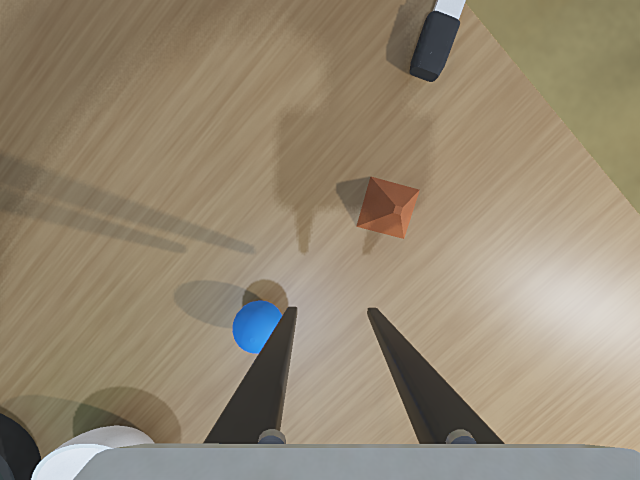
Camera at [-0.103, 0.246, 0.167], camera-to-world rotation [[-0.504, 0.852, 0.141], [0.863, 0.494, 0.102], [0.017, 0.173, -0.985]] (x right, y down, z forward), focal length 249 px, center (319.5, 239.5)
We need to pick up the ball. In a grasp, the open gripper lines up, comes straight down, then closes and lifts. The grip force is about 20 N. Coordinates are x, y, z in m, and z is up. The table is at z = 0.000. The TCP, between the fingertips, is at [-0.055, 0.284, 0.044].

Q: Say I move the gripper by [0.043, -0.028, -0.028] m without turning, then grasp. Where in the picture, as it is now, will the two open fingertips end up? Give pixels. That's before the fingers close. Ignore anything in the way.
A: [230, 325] and [287, 325]

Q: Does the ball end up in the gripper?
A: Yes.
